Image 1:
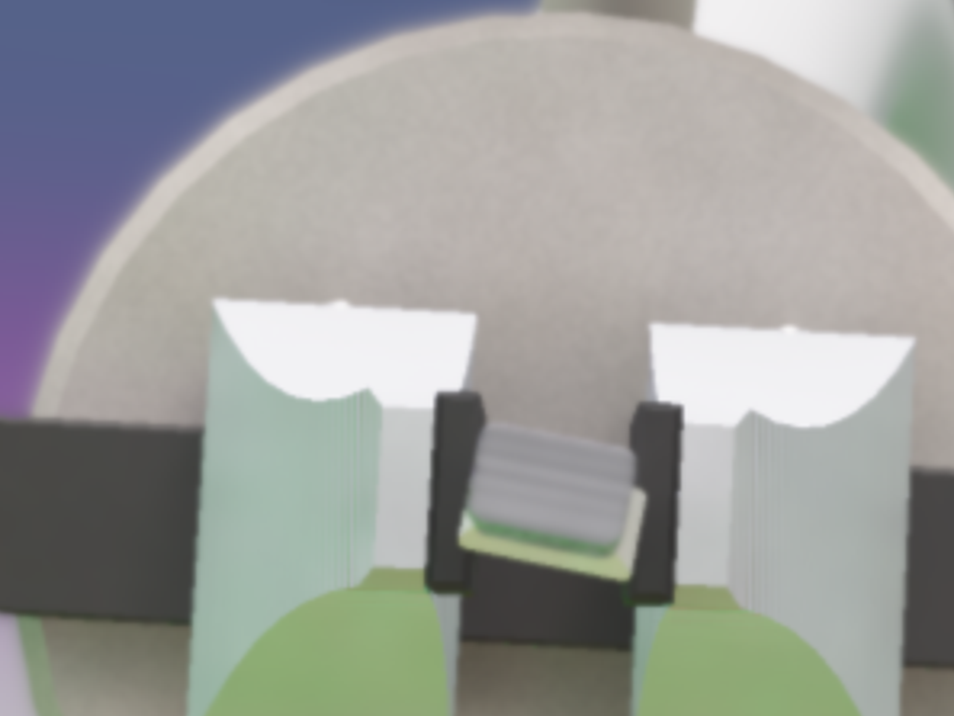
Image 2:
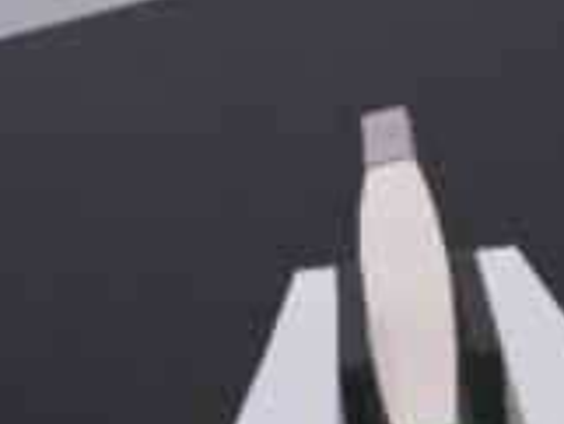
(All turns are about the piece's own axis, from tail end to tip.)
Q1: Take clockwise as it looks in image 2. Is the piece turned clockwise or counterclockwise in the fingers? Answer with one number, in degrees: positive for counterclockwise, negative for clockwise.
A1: 8
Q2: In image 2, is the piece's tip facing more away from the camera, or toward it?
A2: away
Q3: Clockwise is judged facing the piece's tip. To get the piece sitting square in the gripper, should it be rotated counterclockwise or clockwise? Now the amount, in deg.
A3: counterclockwise, 8 deg
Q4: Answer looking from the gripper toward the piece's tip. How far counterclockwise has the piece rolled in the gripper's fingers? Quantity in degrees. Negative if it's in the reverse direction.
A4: 8
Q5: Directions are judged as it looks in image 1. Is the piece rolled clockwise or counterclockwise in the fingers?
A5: clockwise
